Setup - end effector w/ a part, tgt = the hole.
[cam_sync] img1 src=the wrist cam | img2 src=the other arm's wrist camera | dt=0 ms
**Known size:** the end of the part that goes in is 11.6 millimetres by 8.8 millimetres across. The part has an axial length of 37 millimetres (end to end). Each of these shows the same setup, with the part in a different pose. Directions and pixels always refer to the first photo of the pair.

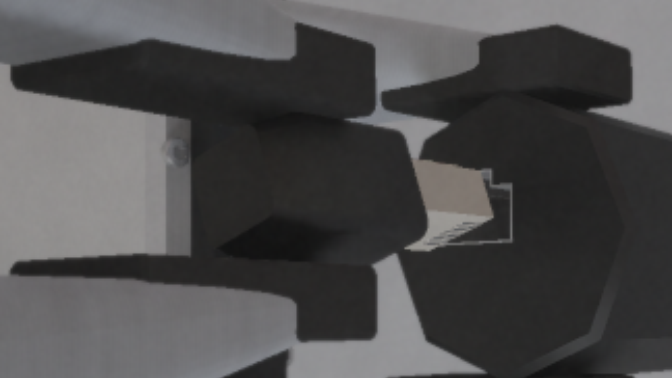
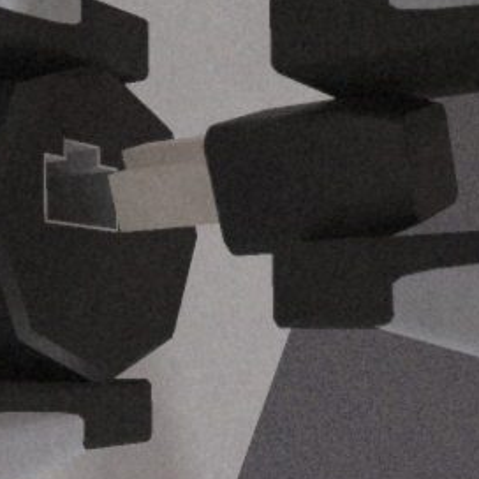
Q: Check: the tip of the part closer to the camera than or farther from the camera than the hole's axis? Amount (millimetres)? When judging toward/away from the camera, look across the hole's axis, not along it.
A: 2.4 mm closer
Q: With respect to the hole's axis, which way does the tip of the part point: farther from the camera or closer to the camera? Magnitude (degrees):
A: 2.6° closer
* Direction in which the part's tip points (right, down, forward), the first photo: [0.55, 0.03, 0.84]
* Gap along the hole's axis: 7.4 mm

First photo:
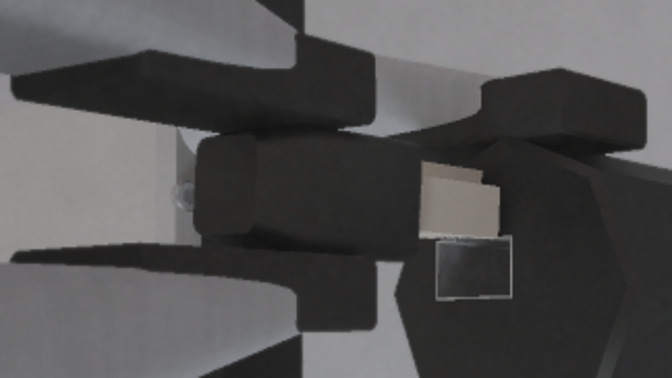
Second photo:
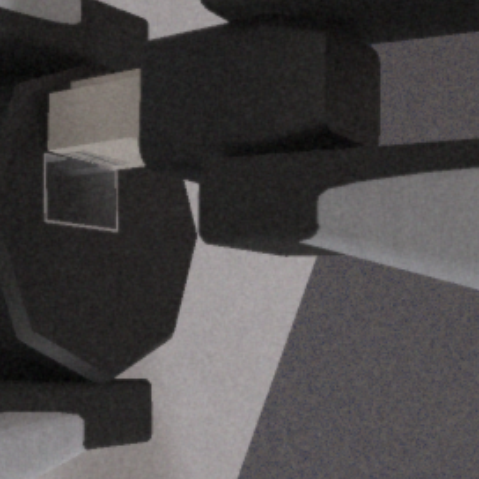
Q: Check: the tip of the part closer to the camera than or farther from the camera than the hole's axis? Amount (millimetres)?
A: 1.4 mm farther
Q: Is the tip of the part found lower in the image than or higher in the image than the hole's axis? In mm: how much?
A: 7.1 mm higher
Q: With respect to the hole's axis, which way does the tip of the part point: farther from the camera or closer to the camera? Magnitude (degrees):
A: 3.7° closer
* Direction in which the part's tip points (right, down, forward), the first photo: [0.62, 0.04, 0.78]
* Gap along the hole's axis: 0.7 mm
